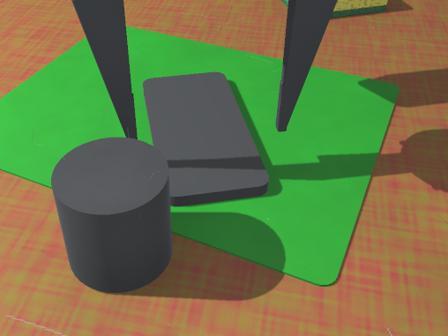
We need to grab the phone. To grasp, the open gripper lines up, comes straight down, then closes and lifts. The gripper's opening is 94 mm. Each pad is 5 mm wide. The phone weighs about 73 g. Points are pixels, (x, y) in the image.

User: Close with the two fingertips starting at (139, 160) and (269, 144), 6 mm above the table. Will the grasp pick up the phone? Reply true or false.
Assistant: true
